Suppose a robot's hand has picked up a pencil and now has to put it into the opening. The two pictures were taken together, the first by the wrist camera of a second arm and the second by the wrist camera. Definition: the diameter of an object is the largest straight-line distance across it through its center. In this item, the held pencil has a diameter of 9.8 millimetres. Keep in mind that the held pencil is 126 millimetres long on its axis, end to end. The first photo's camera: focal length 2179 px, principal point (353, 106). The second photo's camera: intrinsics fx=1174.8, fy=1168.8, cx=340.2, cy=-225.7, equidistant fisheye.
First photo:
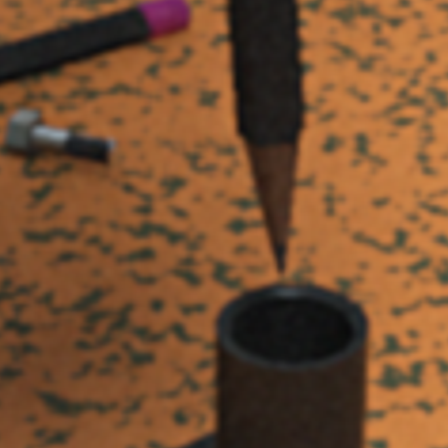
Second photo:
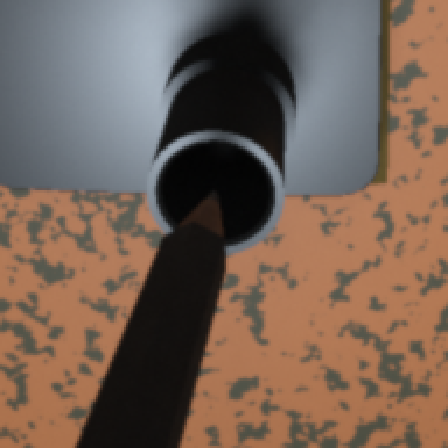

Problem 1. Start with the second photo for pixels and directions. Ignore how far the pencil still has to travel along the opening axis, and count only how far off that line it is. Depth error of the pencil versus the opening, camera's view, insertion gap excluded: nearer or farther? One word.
nearer

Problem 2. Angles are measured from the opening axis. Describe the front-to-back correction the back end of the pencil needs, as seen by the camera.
Leaning away from the camera

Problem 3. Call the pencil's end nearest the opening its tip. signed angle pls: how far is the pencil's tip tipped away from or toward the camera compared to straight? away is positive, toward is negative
+2°
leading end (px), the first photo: (281, 274)
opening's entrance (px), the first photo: (292, 324)
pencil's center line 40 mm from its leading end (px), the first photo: (263, 21)
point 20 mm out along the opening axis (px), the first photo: (294, 204)
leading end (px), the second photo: (214, 194)
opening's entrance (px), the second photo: (215, 194)
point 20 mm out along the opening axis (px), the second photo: (207, 247)
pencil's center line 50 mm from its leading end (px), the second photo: (164, 343)
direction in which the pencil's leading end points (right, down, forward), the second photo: [0.01, 0.00, 1.00]
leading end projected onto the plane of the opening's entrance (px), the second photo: (216, 177)
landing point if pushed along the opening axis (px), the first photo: (281, 314)
